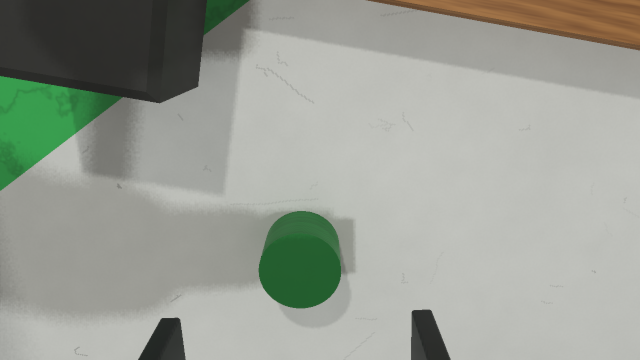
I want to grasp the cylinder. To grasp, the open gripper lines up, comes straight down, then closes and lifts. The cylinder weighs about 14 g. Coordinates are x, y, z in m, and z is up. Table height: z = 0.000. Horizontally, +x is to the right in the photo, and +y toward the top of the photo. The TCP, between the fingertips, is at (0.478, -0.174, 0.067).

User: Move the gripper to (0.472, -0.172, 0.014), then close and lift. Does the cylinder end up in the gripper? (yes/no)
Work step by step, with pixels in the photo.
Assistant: Open fingertips: (207, 263) and (371, 257)
Their height above the table: 0.014 m
Way in: clear.
The fingers overlap it by 0.009 m from their tips.
Width at the pads: 0.028 m
Once gripped, the pads press on it head-on.
Weight: about 14 g
Center of mass: (301, 257), 0.000 m horizontally from the middle of where it's gripped
The pads can hold that.
Answer: yes
